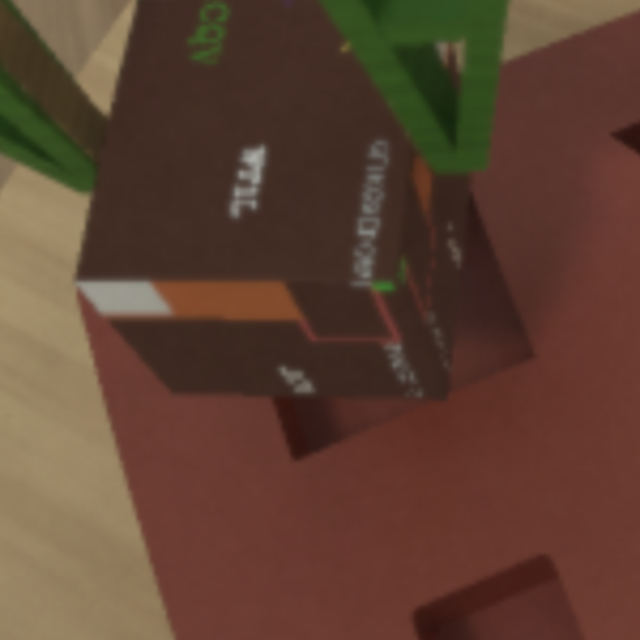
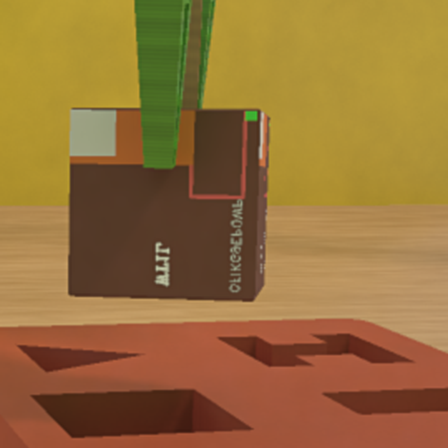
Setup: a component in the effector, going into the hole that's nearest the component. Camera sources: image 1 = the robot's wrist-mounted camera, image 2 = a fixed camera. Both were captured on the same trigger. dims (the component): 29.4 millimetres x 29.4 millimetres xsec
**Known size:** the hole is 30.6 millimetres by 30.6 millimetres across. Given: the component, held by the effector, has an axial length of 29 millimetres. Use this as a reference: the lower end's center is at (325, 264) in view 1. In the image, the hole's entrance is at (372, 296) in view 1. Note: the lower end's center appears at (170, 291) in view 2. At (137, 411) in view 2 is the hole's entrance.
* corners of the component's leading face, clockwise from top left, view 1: (216, 141), (476, 142), (448, 401), (173, 395)
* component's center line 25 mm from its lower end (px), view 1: (268, 149)
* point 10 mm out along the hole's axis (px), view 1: (350, 262)
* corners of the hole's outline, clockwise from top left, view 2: (29, 394), (193, 388), (254, 429), (71, 438)
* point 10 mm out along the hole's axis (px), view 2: (139, 353)
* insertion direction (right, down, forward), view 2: [-0.02, 0.97, 0.23]
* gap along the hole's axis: 2.06 cm
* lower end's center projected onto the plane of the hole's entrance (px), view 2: (166, 412)
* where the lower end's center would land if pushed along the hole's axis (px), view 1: (374, 335)

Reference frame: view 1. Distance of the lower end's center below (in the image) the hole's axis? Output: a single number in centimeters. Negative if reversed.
+0.49

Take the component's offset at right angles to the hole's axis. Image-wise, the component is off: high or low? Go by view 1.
Low

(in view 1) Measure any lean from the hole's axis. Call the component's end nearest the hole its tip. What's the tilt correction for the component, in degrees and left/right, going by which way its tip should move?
4° right

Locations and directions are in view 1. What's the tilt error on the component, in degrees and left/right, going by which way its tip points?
4° left

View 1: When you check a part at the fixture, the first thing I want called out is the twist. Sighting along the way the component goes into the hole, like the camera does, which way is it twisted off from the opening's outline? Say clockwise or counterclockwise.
clockwise

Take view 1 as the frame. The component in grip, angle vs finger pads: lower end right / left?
left

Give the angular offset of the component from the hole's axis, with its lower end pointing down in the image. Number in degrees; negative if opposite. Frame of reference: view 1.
+1

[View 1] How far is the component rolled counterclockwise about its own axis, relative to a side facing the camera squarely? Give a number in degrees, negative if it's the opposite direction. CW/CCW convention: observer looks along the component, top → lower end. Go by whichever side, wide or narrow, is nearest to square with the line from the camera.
-32

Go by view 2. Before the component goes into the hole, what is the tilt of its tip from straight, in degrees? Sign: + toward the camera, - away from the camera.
+4°

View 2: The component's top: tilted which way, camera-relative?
Away from the camera.
